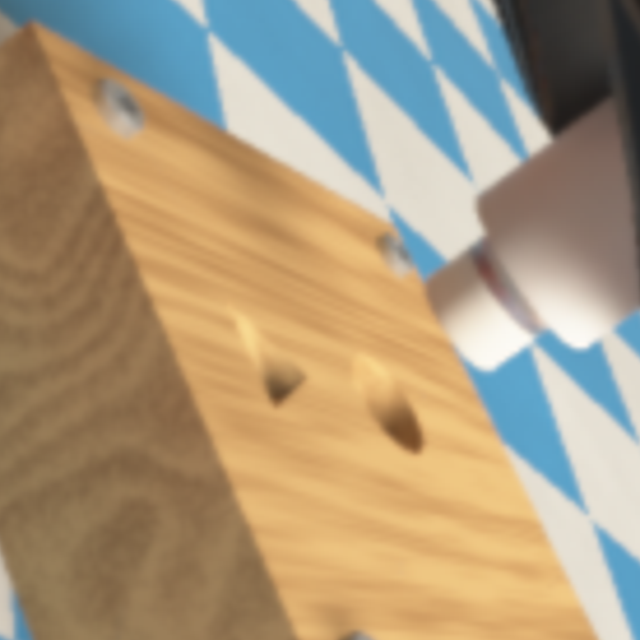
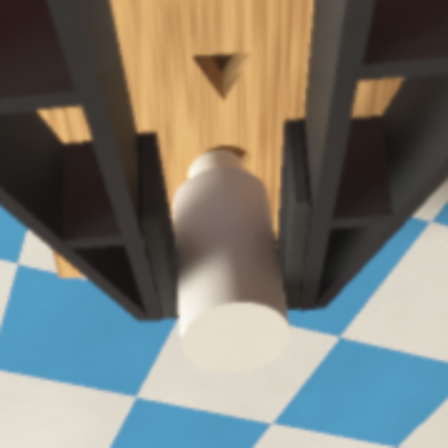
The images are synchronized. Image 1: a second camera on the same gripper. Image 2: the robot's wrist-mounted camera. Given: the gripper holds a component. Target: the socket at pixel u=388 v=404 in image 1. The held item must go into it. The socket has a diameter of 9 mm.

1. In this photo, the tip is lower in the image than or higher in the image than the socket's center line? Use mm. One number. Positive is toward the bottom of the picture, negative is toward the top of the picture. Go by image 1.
-2.1
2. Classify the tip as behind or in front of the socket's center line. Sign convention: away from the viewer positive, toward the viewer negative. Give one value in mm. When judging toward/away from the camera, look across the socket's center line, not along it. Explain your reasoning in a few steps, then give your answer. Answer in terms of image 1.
Image 1: tip at (456, 324), socket at (388, 404)
Image 2: tip at (217, 172), socket at (225, 169)
Let g be the gap along the axis, d the offset away from image 1's camera, and s the offset downward in image 1
s ≈ -2.1 mm
In image 1 it looks 7.2 mm out along the axis: 0.94 g + 0.33 d = 7.2
In image 2 it looks 0.3 mm out along the axis: 0.64 g + 0.71 d + 0.29 s = 0.3
Solving: g = 10.5 mm, d = -8.2 mm
Final answer: -8.2
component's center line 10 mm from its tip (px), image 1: (569, 244)
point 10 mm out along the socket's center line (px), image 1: (492, 336)
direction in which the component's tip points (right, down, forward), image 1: [-0.80, 0.54, 0.26]
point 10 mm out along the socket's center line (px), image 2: (227, 215)
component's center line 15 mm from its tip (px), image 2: (225, 250)
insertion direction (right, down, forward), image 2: [0.00, -0.83, 0.56]
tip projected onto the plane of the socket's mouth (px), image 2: (214, 124)
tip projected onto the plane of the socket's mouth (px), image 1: (342, 400)
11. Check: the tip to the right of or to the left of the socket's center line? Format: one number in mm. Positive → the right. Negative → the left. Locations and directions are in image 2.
-1.1
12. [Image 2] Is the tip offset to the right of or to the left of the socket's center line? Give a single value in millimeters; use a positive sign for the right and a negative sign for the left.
-1.1
